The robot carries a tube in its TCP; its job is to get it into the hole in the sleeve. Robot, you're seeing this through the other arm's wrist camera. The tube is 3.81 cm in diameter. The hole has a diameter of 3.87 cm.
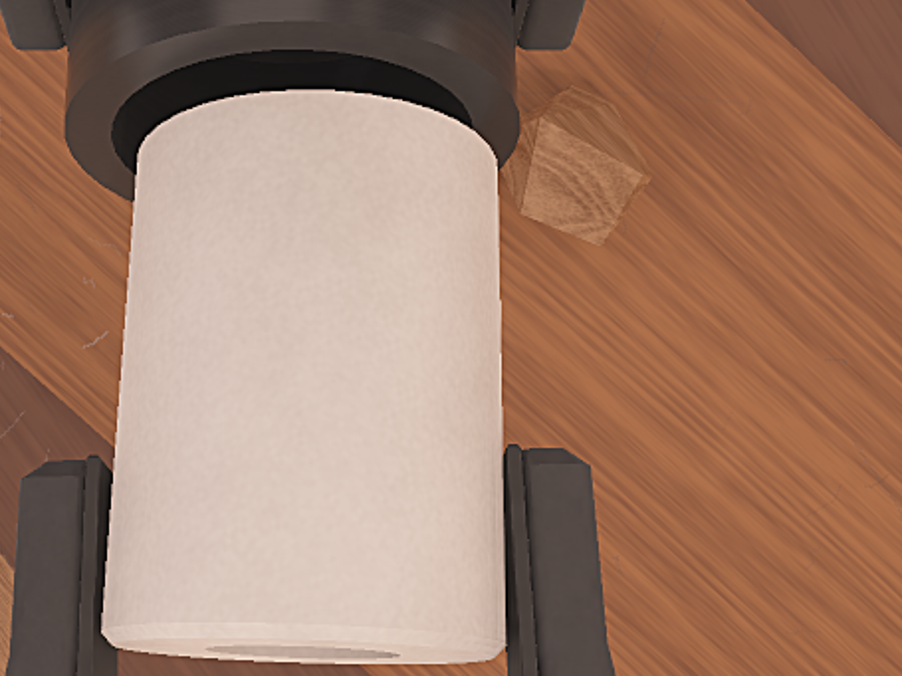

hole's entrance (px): (292, 143)
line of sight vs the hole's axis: 63°

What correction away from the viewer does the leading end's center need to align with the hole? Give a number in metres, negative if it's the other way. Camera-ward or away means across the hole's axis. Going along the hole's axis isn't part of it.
0.0002
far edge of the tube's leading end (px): (316, 238)

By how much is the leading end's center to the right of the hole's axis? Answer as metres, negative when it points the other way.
0.0026

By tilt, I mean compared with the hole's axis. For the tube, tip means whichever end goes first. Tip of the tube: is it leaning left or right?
Right.

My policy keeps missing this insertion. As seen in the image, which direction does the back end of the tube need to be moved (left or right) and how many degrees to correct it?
Right, 2 degrees

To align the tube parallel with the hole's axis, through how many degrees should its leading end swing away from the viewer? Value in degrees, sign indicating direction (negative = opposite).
2

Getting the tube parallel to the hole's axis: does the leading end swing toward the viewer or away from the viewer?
away
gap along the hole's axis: 0.0037 m
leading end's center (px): (316, 174)
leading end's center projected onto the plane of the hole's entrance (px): (316, 142)
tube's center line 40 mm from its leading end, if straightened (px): (321, 552)
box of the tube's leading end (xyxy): [138, 90, 496, 238]
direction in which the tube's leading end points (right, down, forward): [0.03, -0.95, 0.32]
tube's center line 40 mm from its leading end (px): (305, 553)
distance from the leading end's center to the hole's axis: 0.0026 m
